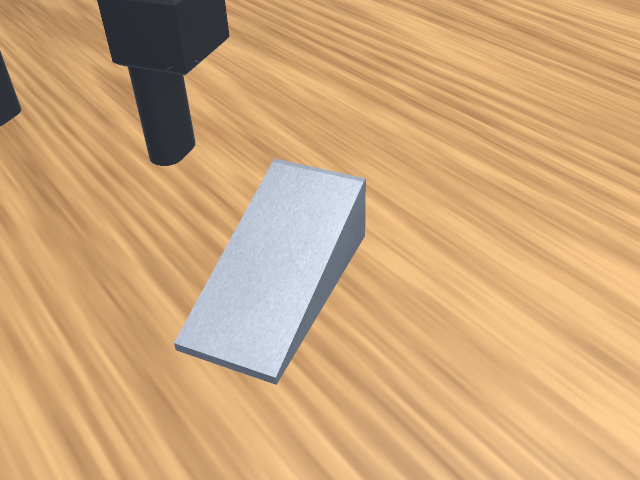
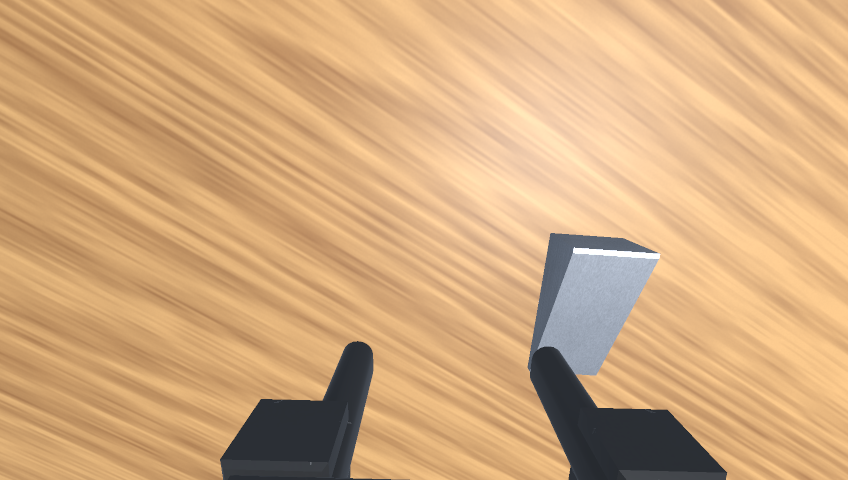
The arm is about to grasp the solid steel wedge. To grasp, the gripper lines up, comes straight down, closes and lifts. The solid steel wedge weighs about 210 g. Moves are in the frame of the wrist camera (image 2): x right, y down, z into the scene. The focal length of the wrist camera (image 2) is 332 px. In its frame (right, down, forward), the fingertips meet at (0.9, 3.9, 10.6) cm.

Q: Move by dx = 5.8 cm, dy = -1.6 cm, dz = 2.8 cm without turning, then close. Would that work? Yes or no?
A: Yes

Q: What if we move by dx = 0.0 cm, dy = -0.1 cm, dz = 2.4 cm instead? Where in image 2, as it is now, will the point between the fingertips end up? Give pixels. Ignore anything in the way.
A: (446, 338)

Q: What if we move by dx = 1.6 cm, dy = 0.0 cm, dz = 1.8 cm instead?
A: (490, 345)

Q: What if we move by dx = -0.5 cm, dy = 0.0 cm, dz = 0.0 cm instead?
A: (437, 364)

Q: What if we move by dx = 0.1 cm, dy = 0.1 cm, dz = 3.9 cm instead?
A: (446, 332)
